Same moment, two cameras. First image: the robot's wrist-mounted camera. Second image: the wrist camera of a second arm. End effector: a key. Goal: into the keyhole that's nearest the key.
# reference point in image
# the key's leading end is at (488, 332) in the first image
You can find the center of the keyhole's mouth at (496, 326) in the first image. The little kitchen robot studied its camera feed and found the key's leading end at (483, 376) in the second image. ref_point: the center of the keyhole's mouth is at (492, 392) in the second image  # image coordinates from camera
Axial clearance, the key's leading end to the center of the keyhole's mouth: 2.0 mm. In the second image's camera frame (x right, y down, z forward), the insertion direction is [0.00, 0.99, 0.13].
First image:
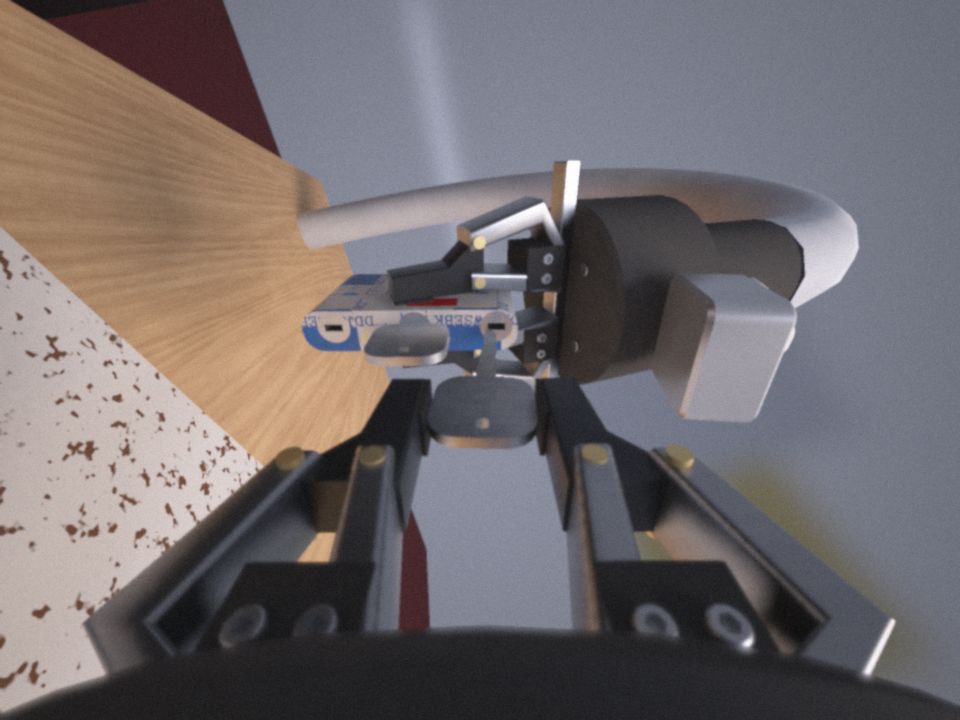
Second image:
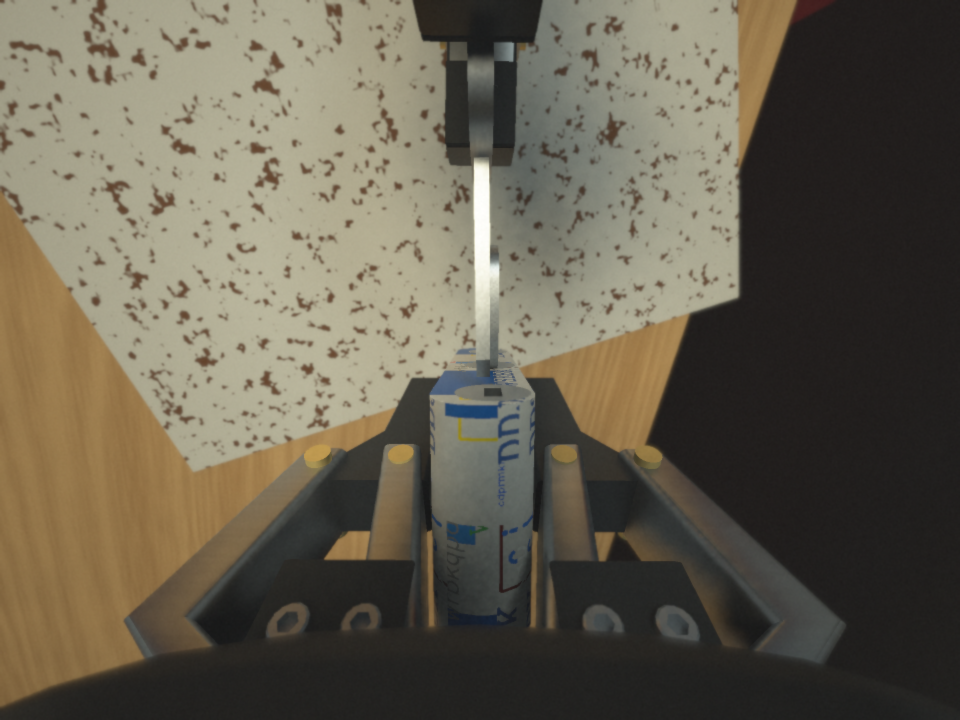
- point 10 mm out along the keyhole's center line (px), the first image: (497, 337)
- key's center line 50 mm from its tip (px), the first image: (482, 415)
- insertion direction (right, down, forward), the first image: [0.00, -0.48, 0.88]
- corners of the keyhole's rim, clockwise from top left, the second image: (483, 387), (500, 387), (502, 397), (483, 396)
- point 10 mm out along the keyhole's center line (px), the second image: (493, 328)
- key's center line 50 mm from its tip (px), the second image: (480, 54)
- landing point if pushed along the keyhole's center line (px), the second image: (483, 388)
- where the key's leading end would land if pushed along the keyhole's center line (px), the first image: (488, 330)
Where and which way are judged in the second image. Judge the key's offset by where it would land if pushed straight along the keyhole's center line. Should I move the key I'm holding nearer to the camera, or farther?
I should move it nearer.
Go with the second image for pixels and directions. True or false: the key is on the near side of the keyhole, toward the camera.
False
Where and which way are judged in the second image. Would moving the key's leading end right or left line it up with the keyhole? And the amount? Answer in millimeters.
right, 2 mm
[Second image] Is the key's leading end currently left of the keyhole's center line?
yes
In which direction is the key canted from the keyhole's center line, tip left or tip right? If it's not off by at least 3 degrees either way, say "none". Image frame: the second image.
none
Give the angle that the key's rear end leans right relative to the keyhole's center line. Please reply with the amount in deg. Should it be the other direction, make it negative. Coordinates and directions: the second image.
-1
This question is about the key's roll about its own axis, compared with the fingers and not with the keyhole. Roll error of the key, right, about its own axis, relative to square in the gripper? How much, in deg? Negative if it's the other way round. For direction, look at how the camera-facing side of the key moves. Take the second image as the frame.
0
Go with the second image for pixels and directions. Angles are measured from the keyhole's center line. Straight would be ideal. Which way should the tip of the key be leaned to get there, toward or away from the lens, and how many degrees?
Away from the lens, 2°
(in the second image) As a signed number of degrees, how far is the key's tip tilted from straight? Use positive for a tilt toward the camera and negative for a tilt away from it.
+2°
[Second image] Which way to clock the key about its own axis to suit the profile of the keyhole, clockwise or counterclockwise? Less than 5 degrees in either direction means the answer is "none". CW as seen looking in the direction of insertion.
none
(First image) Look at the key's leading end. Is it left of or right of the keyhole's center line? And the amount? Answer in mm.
left, 3 mm
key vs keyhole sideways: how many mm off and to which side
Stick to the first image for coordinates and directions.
3 mm, left
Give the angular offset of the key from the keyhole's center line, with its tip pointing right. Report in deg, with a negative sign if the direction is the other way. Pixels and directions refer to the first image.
3
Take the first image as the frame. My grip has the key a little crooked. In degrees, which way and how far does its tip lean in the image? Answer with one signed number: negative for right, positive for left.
-3°
